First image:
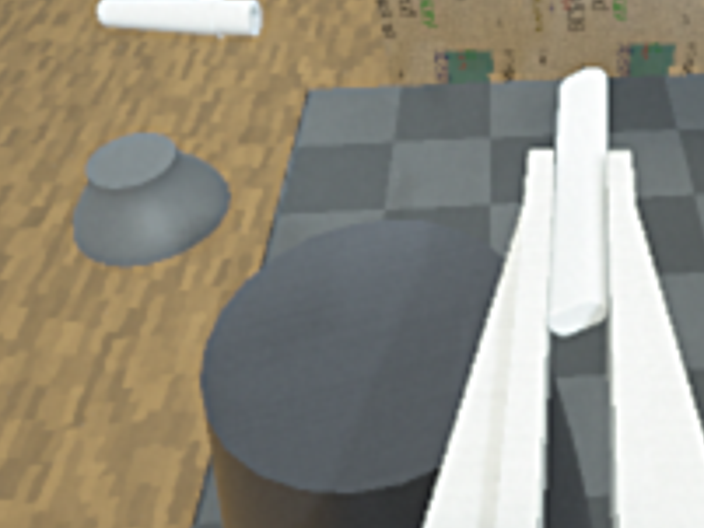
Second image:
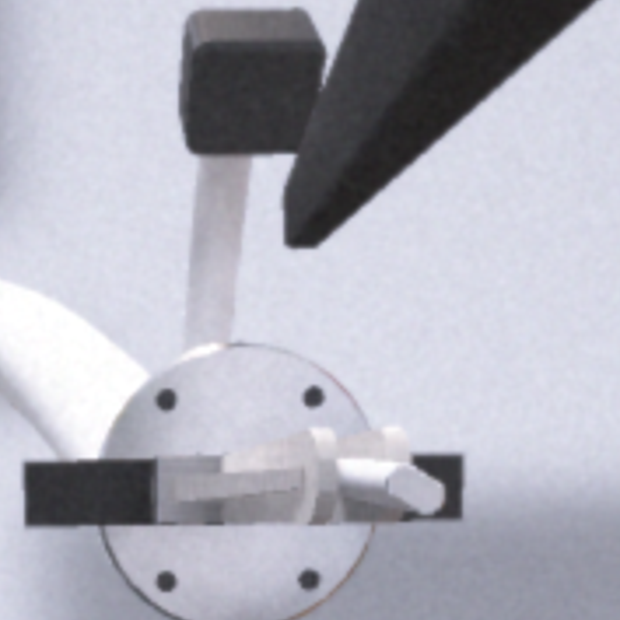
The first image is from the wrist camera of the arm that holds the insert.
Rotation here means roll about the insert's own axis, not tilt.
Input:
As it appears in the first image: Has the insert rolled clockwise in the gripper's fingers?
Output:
no
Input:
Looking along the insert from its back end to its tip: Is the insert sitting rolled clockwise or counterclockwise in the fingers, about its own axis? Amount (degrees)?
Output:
31° counterclockwise
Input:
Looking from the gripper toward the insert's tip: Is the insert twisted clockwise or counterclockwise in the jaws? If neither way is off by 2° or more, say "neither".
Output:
counterclockwise
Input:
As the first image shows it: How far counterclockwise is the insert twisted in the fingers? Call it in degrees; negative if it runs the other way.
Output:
31
